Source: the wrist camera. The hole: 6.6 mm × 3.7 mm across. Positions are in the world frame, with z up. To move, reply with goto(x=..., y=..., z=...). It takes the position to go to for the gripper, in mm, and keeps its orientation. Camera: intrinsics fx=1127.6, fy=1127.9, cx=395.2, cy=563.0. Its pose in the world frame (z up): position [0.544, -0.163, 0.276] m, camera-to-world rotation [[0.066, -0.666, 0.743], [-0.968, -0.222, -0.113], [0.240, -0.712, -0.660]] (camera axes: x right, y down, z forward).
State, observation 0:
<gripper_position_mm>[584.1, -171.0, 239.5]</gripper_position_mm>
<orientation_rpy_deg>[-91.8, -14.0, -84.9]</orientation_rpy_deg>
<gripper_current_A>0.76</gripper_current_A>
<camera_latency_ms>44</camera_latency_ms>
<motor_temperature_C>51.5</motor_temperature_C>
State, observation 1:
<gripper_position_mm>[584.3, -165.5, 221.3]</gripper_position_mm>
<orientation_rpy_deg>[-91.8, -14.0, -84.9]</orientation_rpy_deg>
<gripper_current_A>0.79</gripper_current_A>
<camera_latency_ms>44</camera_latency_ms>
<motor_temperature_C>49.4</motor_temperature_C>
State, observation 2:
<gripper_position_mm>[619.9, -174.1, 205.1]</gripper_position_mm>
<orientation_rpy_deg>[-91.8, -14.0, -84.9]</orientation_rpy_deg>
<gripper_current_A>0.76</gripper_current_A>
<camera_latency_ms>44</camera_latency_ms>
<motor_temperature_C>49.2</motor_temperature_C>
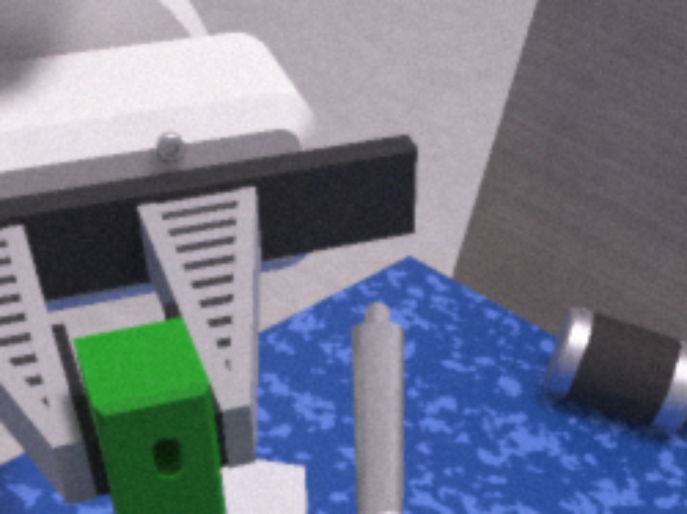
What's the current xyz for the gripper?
[619.9, -174.1, 205.1]
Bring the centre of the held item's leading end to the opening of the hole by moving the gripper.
goto(x=620.3, y=-152.3, z=177.8)
